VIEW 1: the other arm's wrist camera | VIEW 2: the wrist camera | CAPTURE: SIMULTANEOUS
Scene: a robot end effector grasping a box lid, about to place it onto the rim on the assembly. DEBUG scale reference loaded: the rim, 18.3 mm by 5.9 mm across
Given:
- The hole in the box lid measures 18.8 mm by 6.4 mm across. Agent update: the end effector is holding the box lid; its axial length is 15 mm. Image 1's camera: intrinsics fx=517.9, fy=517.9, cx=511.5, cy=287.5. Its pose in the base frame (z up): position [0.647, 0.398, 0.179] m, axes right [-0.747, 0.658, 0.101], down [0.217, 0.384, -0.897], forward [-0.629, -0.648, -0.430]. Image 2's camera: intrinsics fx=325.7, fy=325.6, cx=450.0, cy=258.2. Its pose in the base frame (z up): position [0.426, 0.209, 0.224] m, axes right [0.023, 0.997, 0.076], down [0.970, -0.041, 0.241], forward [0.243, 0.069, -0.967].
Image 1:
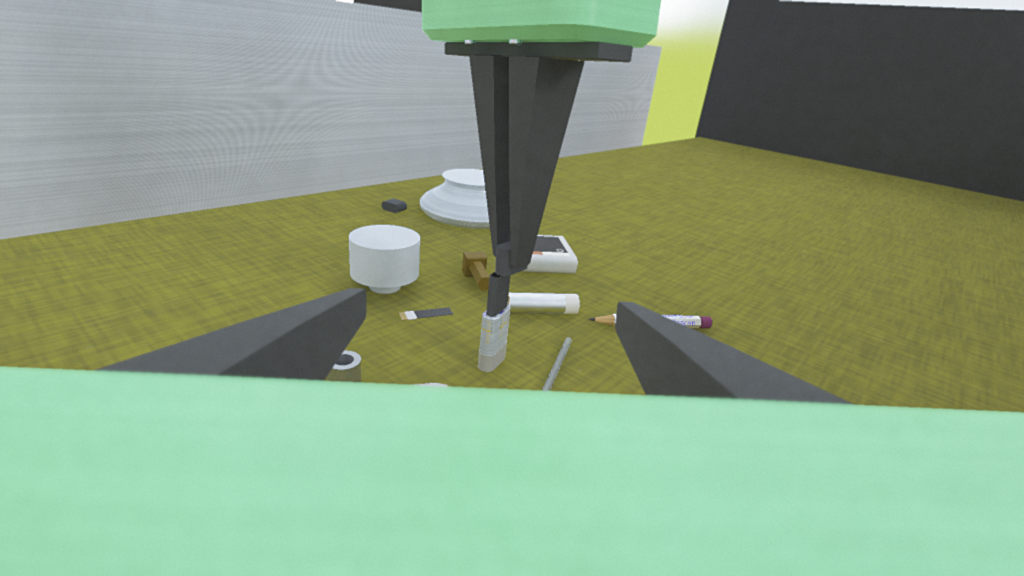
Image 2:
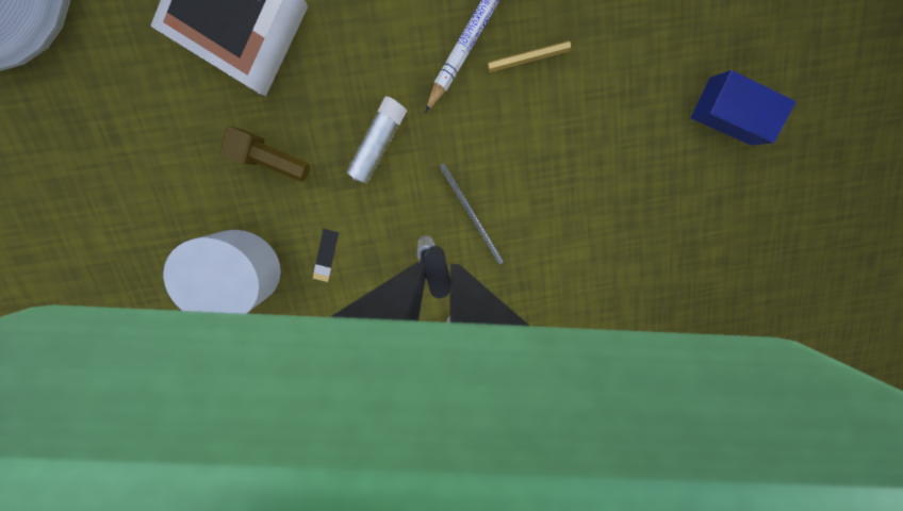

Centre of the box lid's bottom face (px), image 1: (511, 270)
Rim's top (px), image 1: (500, 272)
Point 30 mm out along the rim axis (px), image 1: (506, 219)
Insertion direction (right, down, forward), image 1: [-0.10, 0.90, 0.43]
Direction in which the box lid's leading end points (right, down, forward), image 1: [-0.06, 0.92, 0.38]
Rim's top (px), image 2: (431, 275)
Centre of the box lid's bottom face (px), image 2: (437, 267)
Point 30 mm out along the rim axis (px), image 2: (432, 296)
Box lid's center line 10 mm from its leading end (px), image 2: (437, 272)
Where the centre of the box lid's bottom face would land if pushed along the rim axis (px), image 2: (437, 266)
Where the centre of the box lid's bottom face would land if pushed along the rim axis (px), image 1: (511, 272)

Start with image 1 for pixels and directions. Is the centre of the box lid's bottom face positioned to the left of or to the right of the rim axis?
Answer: Right

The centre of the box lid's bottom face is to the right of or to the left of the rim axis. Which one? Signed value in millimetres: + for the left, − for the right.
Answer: -5.7

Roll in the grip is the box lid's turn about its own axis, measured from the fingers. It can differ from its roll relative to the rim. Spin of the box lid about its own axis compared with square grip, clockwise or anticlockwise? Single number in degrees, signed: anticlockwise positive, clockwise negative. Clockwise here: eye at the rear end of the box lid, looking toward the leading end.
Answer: 14.3

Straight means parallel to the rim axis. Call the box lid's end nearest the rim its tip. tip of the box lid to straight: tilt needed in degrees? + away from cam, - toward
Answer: +2.9°

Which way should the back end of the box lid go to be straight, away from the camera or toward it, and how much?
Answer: Toward the camera, 2.9 degrees.

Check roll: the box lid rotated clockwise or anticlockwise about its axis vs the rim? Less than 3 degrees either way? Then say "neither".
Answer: Clockwise

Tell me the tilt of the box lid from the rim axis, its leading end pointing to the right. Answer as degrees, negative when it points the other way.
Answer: 2.4

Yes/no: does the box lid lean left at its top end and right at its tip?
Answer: yes

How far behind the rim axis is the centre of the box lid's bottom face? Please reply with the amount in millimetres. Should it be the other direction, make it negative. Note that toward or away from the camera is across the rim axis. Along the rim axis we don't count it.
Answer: 0.7

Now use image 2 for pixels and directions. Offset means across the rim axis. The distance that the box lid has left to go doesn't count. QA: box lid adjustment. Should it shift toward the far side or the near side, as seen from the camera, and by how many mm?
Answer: Far side, 4.4 mm

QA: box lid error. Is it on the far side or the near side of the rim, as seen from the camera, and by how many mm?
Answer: Near side, 4.4 mm
